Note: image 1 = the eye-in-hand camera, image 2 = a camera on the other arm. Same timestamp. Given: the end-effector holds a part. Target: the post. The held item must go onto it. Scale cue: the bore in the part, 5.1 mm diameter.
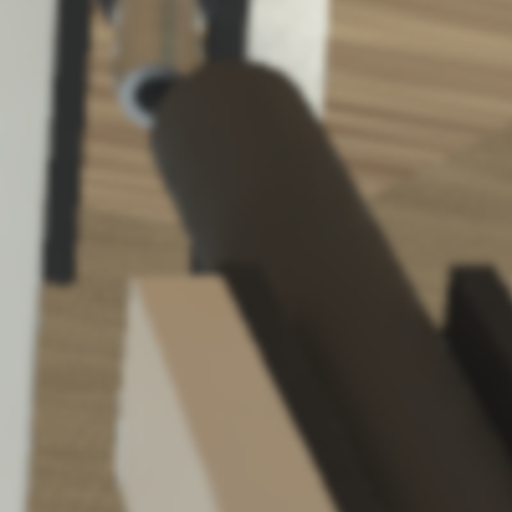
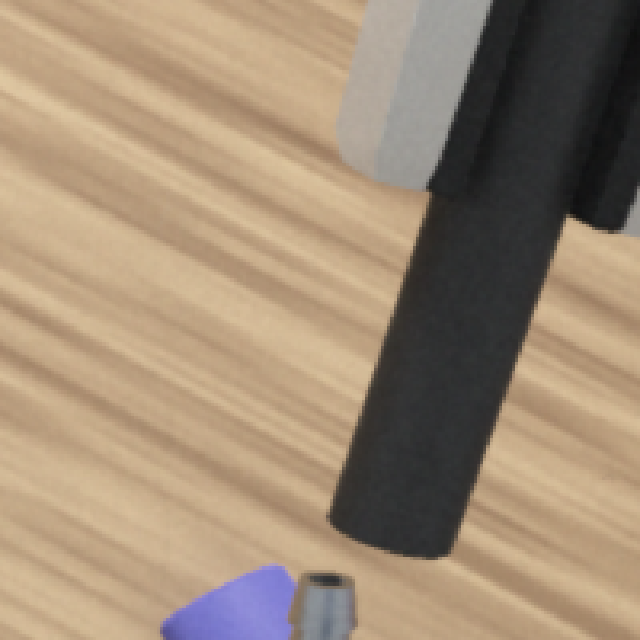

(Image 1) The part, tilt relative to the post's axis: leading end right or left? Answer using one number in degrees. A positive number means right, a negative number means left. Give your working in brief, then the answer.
Leading end at x=230, y=130
30 mm back along its center line: x=384, y=434
If it were straight, that would be at x=239, y=437
The difference has a component of 146.2 px right
At about 24.07 px/mm, that's 146.2 / 24.07 = 6.1 mm
Its tail end leans asin(6.1 / 30) = 12° that way, so its leading end points left
=> -12
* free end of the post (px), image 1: x=156, y=96
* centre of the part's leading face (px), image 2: x=387, y=537
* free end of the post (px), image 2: x=326, y=579
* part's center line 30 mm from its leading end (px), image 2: x=538, y=85
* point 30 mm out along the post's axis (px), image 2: x=378, y=125
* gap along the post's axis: 3.0 mm
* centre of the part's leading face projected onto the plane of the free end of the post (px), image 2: x=382, y=580
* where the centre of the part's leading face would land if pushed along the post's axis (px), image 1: x=229, y=104

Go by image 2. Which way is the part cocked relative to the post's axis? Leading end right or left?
left

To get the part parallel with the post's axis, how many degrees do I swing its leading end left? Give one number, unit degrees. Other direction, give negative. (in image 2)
-11
